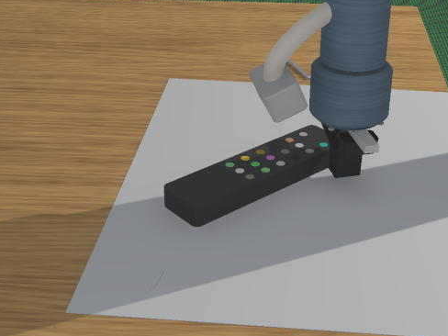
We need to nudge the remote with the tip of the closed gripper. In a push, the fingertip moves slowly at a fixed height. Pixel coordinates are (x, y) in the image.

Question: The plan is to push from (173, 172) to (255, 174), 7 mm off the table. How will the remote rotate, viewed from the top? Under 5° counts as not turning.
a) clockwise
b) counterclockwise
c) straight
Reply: b
